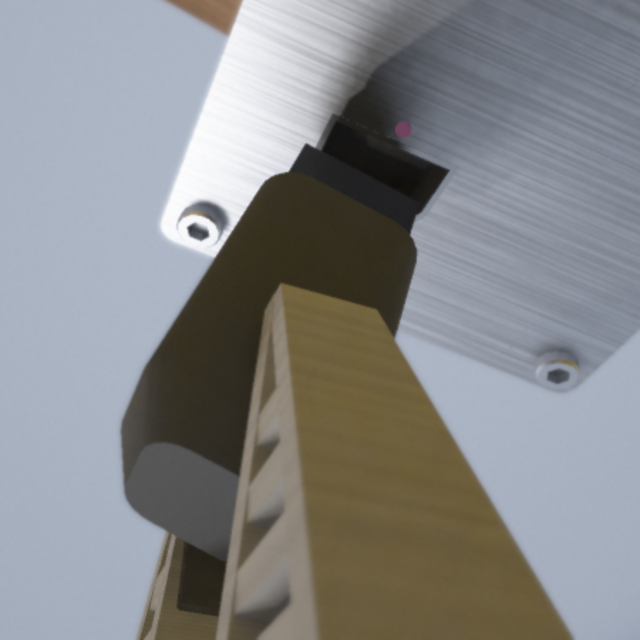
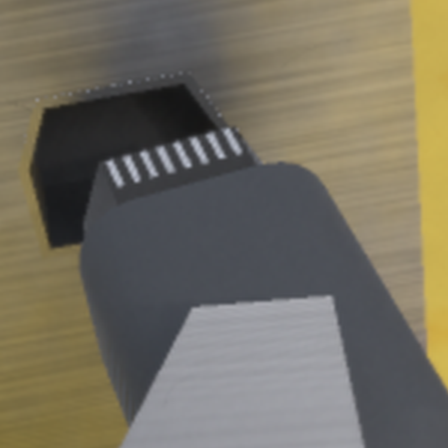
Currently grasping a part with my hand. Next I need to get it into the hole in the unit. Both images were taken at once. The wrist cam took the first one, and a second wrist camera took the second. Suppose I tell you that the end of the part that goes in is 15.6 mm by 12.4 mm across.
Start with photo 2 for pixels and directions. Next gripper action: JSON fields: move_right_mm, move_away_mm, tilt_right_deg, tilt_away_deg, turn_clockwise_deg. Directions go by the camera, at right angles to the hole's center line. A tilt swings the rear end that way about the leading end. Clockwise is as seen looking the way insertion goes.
{"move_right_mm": -3.4, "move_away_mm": 0.3, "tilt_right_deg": -9, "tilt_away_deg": 0, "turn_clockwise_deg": 0}
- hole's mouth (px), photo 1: [371, 182]
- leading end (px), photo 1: [342, 207]
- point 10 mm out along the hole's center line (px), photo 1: [366, 228]
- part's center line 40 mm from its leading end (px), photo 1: [226, 462]
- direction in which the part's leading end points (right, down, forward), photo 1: [0.29, -0.54, 0.79]
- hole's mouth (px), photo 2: [129, 166]
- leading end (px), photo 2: [179, 210]
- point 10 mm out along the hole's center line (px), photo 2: [141, 237]
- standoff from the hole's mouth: 8 mm
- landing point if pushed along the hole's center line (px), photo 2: [168, 157]
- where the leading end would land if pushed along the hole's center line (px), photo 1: [348, 173]

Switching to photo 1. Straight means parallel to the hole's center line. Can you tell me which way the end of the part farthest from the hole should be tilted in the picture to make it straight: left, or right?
Right

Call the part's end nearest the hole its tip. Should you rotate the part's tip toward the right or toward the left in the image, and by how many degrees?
Toward the left, 9°
